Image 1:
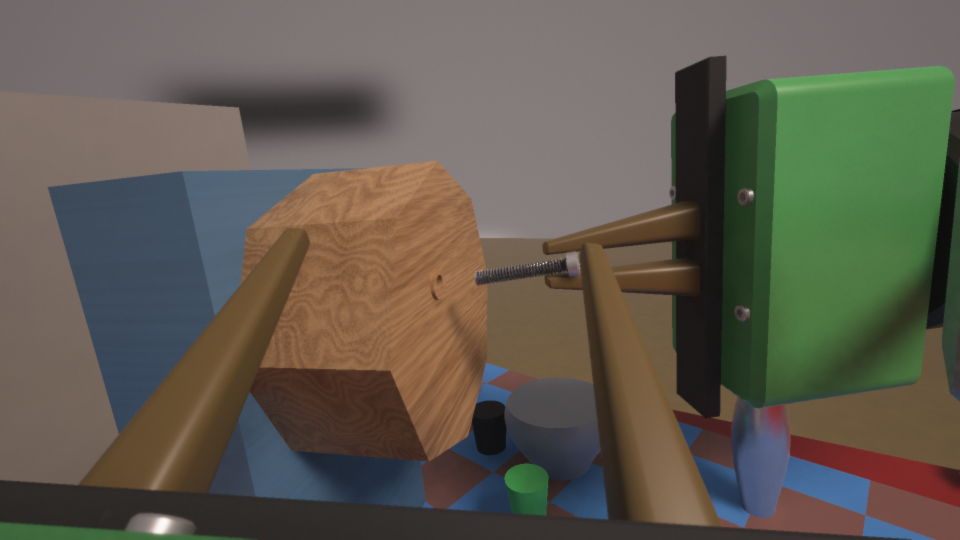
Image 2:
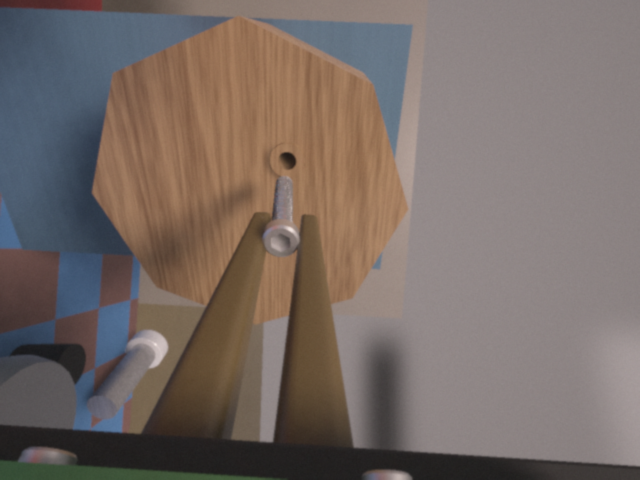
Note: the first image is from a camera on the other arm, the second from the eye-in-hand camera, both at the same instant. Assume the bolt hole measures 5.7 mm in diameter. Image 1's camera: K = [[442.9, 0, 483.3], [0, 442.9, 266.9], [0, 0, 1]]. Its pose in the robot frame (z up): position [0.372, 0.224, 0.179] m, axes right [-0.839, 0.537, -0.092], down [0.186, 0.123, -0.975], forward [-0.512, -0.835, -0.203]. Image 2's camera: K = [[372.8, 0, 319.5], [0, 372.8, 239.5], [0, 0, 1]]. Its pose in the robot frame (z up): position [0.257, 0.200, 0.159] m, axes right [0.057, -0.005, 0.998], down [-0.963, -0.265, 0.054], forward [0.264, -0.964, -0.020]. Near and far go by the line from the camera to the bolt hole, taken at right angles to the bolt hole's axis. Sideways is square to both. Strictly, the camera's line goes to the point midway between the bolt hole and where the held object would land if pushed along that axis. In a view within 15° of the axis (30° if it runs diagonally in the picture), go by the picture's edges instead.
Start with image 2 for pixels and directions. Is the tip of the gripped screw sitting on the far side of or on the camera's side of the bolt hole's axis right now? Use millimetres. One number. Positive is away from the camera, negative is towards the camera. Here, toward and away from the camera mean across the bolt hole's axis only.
2.9

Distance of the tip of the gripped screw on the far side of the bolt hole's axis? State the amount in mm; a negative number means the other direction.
2.9

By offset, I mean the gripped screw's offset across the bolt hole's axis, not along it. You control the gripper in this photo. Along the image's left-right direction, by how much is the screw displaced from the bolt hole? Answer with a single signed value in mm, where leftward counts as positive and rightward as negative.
-1.7 mm

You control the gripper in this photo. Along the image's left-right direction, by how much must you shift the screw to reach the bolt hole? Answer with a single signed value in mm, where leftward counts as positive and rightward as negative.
+1.7 mm

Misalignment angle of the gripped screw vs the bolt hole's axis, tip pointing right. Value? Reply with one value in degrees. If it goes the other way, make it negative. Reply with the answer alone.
-6
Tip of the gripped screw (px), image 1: [476, 278]
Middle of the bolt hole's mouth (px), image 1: [439, 283]
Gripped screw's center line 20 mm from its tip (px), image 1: [536, 269]
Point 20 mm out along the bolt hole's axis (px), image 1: [498, 281]
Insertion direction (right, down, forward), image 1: [-0.97, 0.04, 0.26]
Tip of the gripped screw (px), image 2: [284, 183]
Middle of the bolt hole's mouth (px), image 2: [287, 160]
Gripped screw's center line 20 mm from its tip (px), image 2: [282, 214]
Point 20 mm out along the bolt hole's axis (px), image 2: [278, 182]
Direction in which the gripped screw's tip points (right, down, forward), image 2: [-0.06, -0.50, 0.87]
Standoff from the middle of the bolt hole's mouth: 11.7 mm
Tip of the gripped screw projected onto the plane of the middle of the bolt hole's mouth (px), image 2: [288, 171]
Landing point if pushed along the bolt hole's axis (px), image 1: [442, 279]

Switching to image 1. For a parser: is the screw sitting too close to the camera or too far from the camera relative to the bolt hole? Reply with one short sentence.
It is too far from the camera.

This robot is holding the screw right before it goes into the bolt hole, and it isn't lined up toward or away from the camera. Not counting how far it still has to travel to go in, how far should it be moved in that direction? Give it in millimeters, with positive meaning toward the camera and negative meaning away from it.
+3.1 mm

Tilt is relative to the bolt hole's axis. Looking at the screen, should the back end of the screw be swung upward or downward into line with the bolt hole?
downward

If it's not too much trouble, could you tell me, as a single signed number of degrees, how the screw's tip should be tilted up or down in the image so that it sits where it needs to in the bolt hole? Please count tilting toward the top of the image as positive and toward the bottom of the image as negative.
+6°
